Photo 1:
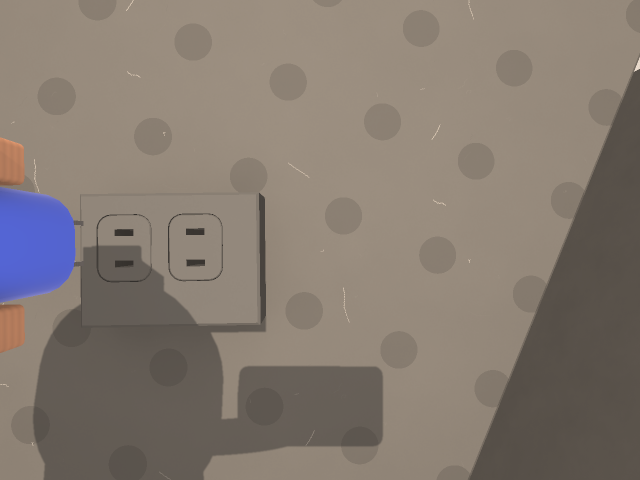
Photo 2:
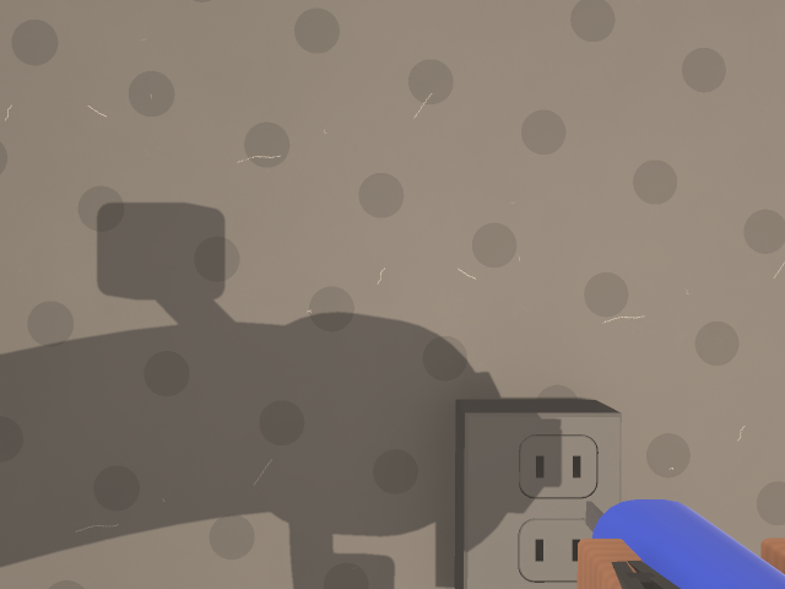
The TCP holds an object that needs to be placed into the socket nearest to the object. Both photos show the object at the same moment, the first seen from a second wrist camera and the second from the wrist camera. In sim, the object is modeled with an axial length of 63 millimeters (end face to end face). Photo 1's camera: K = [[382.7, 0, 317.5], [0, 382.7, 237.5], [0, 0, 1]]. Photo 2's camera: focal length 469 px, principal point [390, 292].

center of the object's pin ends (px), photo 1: [74, 243]
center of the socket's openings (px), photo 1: [124, 248]
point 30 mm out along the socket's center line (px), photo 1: [79, 249]
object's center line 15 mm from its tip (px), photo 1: [41, 244]
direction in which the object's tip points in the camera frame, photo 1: [-0.01, 0.01, 1.00]
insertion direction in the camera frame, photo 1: [-0.02, 0.01, 1.00]
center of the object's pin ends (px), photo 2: [611, 512]
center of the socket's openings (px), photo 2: [558, 466]
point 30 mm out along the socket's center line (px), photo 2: [599, 507]
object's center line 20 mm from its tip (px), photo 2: [653, 552]
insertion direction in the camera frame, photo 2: [-0.02, -0.01, 1.00]
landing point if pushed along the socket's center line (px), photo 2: [564, 466]
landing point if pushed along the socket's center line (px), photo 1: [124, 243]
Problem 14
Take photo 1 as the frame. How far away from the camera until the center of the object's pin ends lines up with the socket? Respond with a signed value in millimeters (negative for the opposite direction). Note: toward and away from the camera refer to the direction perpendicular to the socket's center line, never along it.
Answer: 0.1
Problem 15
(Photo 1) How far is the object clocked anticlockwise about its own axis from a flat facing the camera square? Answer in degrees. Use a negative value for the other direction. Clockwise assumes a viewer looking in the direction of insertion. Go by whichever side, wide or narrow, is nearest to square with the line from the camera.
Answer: 0
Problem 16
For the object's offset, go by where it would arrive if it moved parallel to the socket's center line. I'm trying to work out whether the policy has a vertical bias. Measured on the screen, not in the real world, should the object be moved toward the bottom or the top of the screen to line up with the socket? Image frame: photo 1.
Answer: Bottom
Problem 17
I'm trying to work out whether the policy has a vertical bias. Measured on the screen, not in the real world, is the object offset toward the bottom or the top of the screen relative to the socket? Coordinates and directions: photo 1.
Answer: Top
